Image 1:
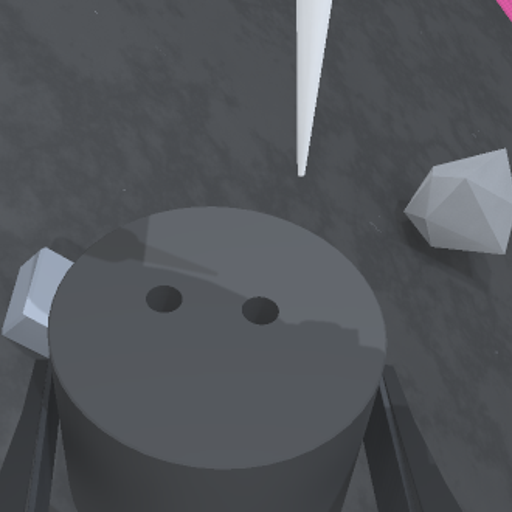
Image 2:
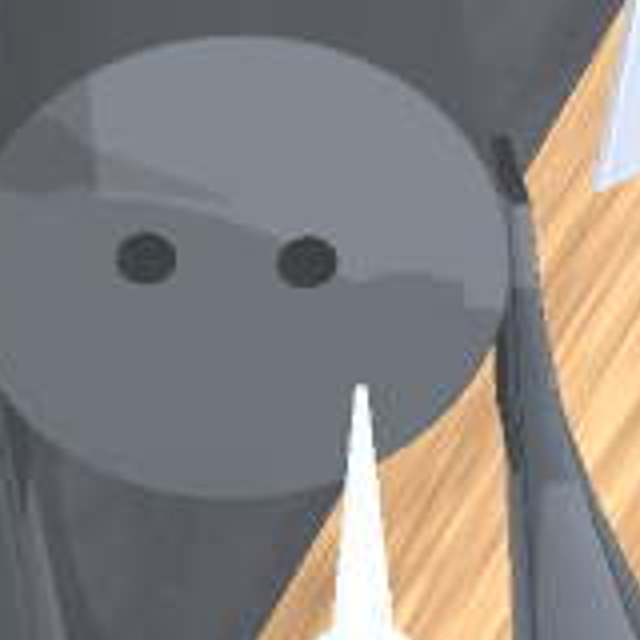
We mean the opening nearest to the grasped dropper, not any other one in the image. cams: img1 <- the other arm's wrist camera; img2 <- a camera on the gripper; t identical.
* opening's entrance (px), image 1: [260, 310]
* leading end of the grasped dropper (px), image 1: [301, 173]
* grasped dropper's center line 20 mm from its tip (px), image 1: [310, 53]
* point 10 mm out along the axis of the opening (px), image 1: [265, 268]
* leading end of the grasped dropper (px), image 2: [361, 389]
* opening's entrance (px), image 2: [307, 262]
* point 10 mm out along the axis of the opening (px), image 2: [311, 320]
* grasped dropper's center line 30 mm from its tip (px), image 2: [362, 616]
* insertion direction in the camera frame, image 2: [0.03, -0.66, 0.75]
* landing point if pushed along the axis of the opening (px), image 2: [345, 230]
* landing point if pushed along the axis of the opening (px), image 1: [283, 295]
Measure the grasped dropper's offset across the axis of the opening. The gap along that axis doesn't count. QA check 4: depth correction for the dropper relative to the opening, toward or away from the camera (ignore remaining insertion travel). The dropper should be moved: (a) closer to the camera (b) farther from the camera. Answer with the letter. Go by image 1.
a
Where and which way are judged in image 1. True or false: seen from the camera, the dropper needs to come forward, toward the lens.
True
